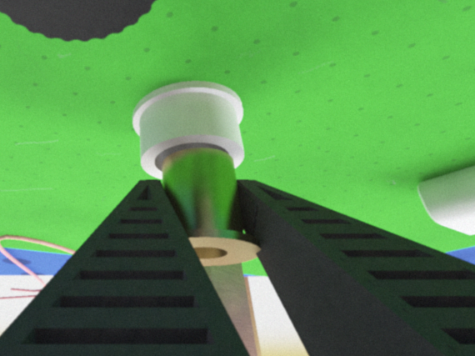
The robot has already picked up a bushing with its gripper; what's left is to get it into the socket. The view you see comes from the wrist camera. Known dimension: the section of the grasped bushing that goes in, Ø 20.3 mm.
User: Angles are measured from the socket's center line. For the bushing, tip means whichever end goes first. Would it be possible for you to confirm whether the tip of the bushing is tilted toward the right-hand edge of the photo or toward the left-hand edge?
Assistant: It is tilted toward the right-hand edge.

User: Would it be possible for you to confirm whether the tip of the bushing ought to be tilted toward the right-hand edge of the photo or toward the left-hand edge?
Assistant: It ought to be tilted toward the left-hand edge.

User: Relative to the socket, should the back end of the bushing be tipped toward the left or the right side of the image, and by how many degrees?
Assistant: Toward the right side, 2 degrees

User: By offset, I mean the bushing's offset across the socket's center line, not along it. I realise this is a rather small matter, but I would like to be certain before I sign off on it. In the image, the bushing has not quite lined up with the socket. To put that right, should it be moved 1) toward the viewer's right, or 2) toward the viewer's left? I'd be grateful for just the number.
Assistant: 2
